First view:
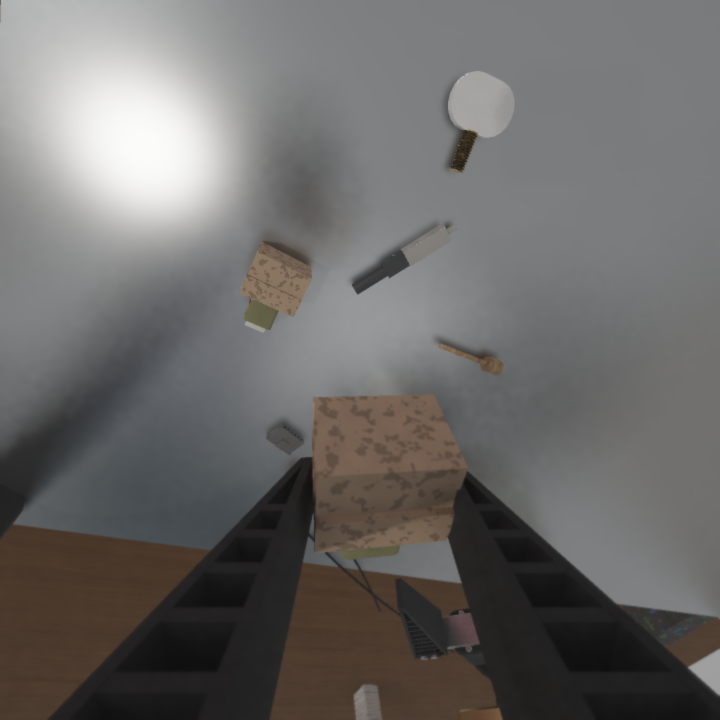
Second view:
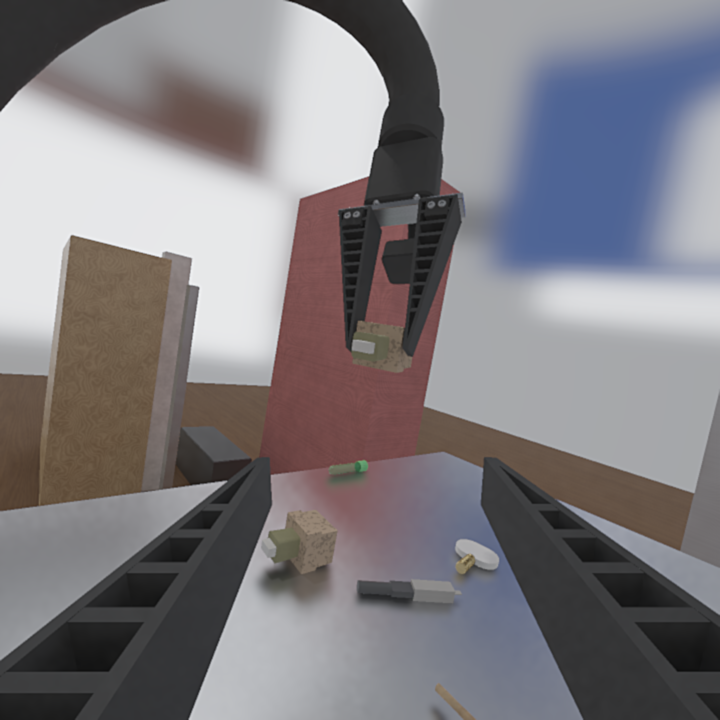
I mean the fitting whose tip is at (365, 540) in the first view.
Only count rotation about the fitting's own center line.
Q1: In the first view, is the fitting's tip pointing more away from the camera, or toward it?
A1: Away

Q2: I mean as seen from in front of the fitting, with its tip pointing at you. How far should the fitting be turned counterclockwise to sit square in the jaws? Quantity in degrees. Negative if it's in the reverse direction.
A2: 8

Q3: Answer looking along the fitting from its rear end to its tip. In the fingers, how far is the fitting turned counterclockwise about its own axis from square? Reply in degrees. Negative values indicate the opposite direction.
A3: 8

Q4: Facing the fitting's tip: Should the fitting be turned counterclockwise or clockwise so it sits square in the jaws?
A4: Counterclockwise

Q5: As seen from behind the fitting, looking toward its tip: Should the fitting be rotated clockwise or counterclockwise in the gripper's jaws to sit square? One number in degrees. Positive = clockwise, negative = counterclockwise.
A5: 8
